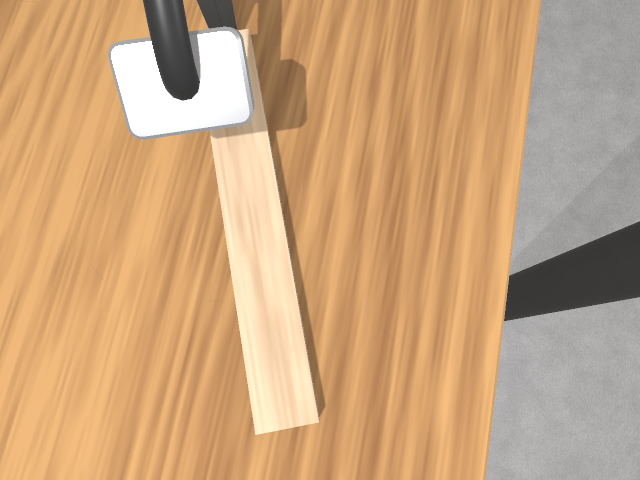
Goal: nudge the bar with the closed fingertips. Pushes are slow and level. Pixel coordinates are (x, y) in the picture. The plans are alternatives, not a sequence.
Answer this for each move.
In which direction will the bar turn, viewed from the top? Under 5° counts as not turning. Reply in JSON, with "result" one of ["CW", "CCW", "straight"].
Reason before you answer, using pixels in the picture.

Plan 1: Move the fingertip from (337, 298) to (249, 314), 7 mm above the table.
Center of mass: (254, 217)
Looking along the push, its line passes 55 mm left of the center of mass.
Pushing on the left turns it clockwise.
Answer: {"result": "CW"}

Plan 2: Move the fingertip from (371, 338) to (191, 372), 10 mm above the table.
Center of mass: (254, 217)
Looking along the push, its line passes 82 mm left of the center of mass.
Pushing on the left turns it clockwise.
Answer: {"result": "CW"}

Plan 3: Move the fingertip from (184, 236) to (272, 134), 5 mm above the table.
Center of mass: (254, 217)
Looking along the push, its line passes 27 mm left of the center of mass.
Pushing on the left turns it clockwise.
Answer: {"result": "CW"}

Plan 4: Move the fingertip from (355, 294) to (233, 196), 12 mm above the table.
Center of mass: (254, 217)
Looking along the push, its line passes 2 mm right of the center of mass.
That leaves almost no lever to turn it.
Answer: {"result": "straight"}

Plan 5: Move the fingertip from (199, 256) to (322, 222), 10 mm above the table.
Center of mass: (254, 217)
Looking along the push, its line passes 14 mm right of the center of mass.
Pushing on the right turns it counterclockwise.
Answer: {"result": "CCW"}

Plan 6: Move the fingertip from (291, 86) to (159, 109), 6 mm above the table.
Center of mass: (254, 217)
Looking along the push, its line passes 83 mm right of the center of mass.
Pushing on the right turns it counterclockwise.
Answer: {"result": "CCW"}
